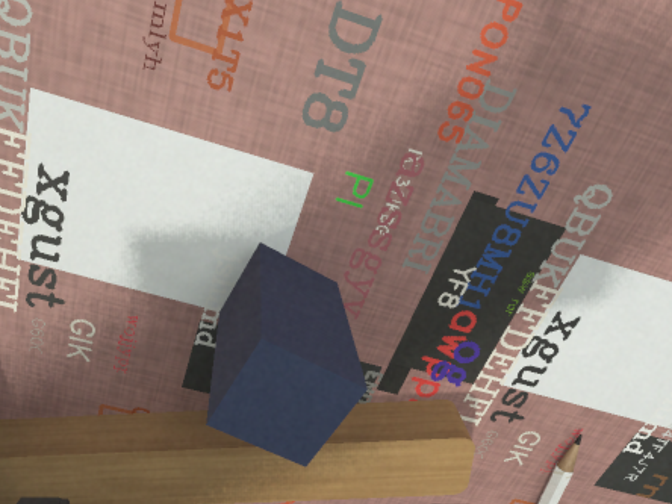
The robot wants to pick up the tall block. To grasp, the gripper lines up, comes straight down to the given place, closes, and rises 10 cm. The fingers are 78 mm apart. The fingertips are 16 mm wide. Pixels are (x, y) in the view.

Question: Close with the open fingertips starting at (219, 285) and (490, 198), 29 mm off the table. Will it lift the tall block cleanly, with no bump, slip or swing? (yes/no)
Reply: no
